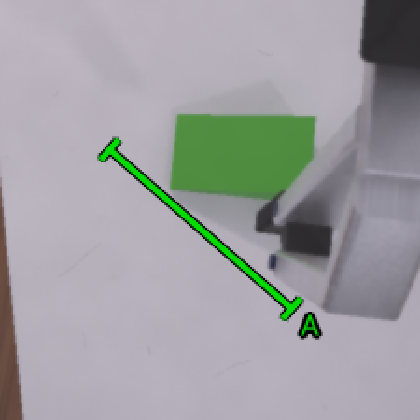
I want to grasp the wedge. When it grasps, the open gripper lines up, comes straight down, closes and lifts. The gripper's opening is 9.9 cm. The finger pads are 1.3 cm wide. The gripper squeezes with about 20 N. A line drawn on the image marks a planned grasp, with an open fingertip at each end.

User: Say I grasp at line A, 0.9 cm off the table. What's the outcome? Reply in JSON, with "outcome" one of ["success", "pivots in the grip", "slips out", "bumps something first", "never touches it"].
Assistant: {"outcome": "never touches it"}
